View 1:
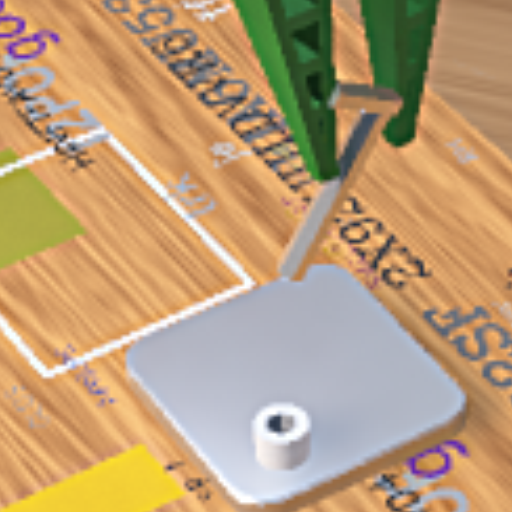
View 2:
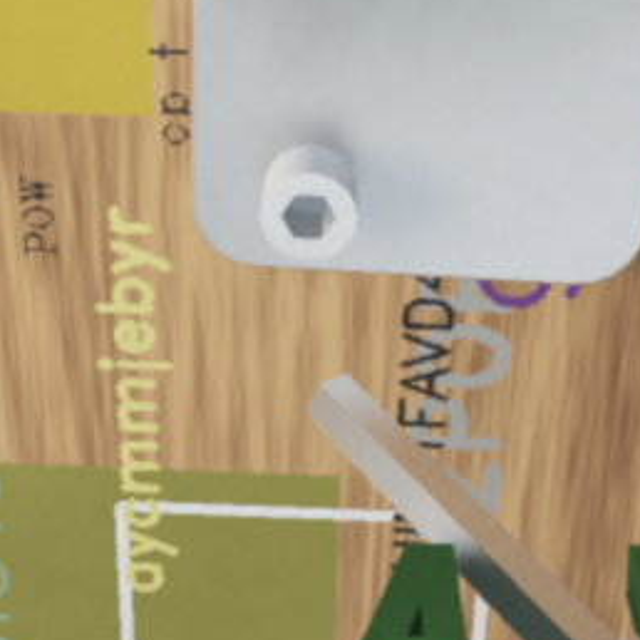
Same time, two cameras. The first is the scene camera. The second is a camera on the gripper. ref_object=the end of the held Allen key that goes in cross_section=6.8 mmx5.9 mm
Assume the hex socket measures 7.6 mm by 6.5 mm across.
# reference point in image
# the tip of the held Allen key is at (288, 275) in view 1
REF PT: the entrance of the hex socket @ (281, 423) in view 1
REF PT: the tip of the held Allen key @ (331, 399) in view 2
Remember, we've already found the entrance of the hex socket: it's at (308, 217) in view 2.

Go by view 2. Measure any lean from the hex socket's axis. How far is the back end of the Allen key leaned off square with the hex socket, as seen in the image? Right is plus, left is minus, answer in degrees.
32°

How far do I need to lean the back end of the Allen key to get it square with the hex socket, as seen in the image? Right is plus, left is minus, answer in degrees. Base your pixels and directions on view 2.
-32°

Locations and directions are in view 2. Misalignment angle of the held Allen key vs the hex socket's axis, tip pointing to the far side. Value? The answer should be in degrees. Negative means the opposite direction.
-1
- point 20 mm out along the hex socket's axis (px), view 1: (277, 360)
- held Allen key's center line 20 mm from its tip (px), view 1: (327, 201)
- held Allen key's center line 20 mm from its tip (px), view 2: (437, 507)
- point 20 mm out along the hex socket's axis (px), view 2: (302, 290)
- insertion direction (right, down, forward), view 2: [0.05, -0.43, 0.90]
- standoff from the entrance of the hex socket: 43.7 mm
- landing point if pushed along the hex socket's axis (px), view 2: (340, 217)
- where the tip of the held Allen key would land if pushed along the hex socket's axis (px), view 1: (296, 416)

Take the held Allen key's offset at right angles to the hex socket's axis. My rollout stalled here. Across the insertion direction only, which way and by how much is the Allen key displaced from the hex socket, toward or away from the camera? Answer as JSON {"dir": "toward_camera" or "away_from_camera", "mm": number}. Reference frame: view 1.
{"dir": "away_from_camera", "mm": 2.1}

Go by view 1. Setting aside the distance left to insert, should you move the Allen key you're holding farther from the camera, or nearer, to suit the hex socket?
Nearer
